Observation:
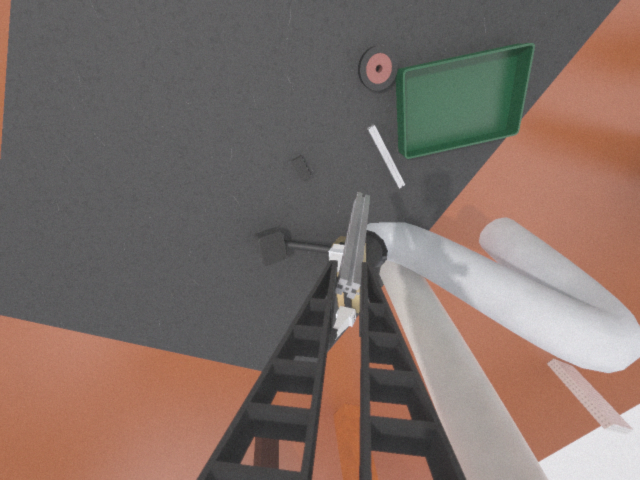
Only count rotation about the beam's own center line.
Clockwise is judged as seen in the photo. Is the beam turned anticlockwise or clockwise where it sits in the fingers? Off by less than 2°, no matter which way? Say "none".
Clockwise
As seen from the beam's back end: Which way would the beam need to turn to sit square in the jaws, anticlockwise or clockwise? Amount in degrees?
Anticlockwise, 15°
